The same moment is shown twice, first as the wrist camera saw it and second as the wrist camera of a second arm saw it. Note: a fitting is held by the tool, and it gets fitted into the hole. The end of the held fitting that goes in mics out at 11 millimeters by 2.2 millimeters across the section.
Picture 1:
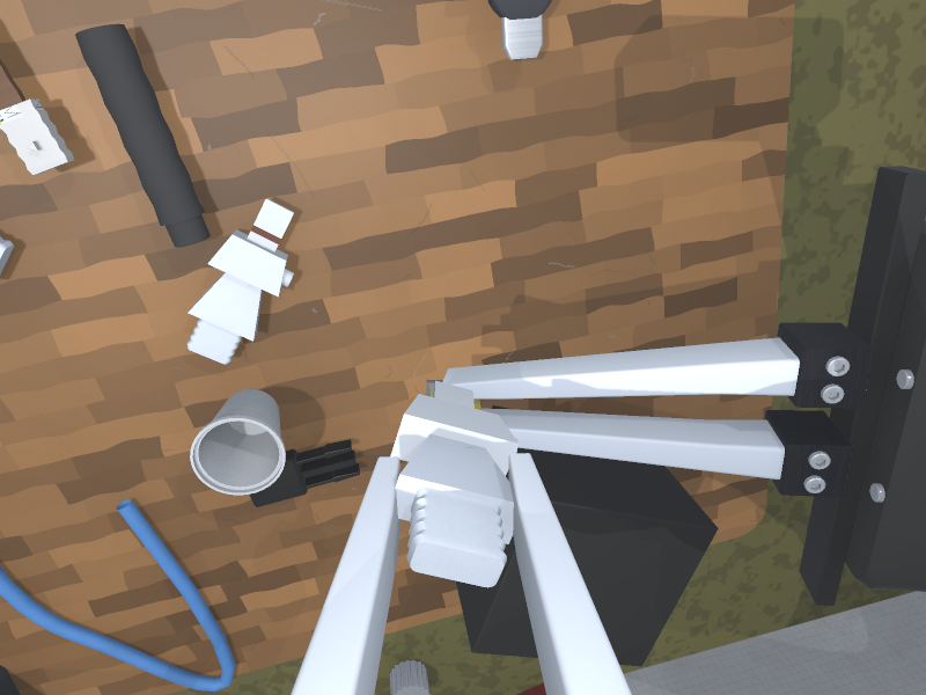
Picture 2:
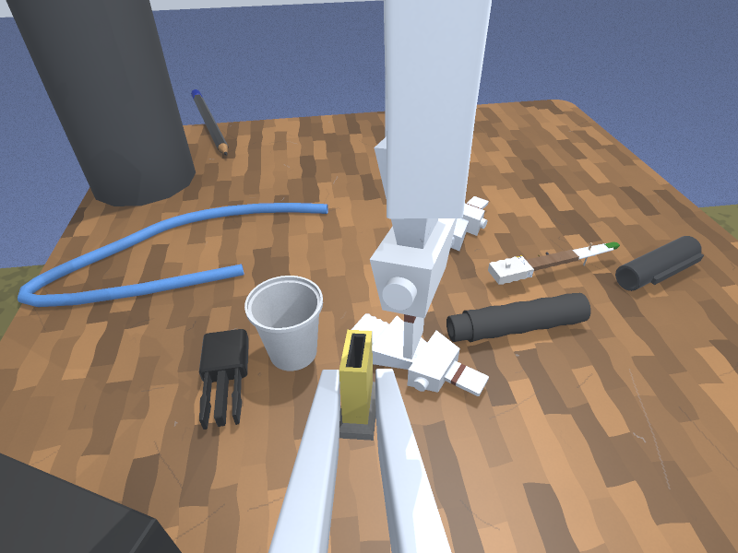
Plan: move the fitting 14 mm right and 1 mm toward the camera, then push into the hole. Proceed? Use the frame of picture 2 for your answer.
No. That move goes the wrong way. Roll the fitting 14° counterclockwise, as seen from its tail end. Move the fitting 14 mm left and 1 mm toward the camera. Then slide it straight in.

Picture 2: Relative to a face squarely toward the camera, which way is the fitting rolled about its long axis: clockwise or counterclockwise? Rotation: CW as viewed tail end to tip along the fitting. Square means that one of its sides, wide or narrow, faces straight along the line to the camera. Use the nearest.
clockwise

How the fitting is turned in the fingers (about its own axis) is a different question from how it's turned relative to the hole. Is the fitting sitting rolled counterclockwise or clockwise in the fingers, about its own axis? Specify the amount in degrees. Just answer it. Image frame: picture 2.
18° clockwise
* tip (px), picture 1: [453, 388]
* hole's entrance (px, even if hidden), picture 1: [455, 429]
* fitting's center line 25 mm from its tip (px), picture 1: [454, 436]
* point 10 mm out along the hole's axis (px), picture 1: [455, 448]
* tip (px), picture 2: [413, 344]
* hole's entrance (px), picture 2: [356, 349]
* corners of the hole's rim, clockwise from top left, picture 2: [353, 334], [363, 335], [359, 366], [348, 365]
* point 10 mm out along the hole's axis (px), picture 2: [355, 317]
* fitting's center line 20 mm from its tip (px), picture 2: [416, 276]
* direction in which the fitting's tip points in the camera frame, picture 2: [0.02, 0.84, 0.54]
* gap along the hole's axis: 1 mm
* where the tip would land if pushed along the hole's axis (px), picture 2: [413, 348]
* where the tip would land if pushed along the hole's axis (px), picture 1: [453, 386]
